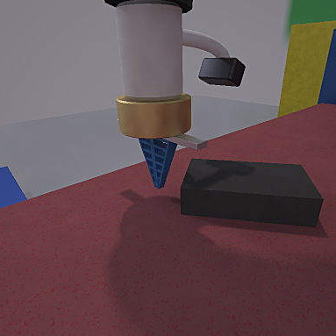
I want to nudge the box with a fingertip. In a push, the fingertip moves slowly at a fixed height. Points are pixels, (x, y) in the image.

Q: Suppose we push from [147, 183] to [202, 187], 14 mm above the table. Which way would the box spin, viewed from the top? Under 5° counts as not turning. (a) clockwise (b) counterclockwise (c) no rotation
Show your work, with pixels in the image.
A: In the image, it goes mostly right.
The center of mass is at [244, 188].
The push's line passes through the center of mass.
Pushing right, through the center of mass, slides it with almost no turn.
Answer: c
